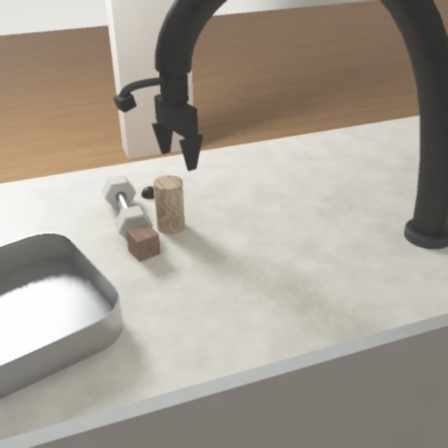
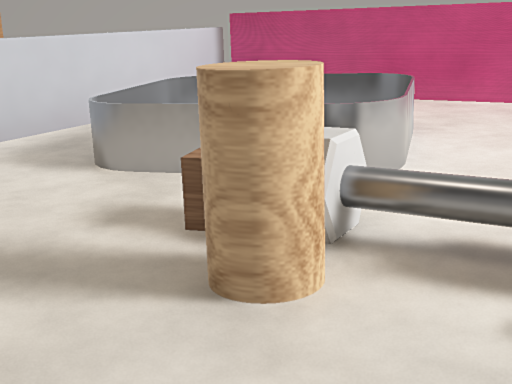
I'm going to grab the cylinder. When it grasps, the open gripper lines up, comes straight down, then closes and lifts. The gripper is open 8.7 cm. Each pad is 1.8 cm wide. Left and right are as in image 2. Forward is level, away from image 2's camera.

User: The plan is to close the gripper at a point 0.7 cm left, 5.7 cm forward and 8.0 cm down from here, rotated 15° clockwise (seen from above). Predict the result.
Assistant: A finger hits the cylinder on the way in.
